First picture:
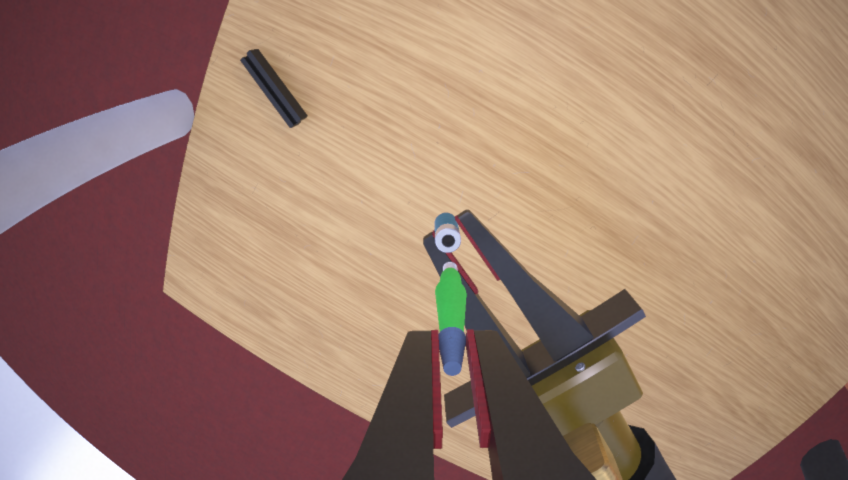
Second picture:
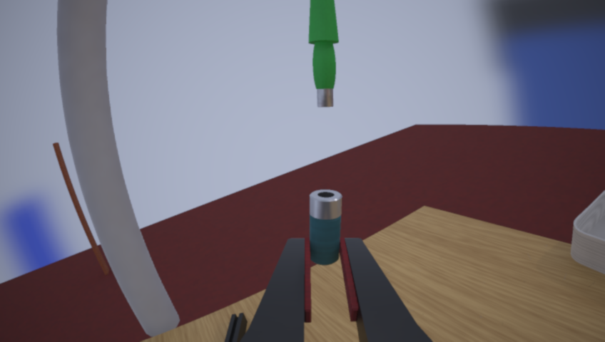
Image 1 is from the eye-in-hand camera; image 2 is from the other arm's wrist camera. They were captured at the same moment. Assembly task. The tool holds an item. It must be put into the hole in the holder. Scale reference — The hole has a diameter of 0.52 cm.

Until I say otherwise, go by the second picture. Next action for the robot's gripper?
Shift the item 0.6 mm to the right. Then push it straight in.
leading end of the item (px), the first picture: [450, 268]
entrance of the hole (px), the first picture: [448, 240]
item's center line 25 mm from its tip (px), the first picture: [450, 301]
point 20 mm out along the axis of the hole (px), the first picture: [450, 259]
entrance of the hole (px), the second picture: [325, 194]
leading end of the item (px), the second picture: [325, 106]
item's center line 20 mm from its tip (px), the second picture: [323, 41]
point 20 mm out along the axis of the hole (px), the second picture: [327, 132]
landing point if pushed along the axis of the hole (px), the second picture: [323, 194]
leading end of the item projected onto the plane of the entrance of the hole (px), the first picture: [446, 241]

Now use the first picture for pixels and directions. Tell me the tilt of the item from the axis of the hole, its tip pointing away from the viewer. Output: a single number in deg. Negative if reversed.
0

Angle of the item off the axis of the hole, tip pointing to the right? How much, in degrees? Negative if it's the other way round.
2

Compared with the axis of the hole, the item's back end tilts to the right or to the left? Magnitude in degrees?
2° left

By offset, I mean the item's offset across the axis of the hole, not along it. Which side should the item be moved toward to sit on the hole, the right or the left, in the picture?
right

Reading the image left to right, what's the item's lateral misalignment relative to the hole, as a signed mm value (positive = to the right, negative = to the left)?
-0.7 mm
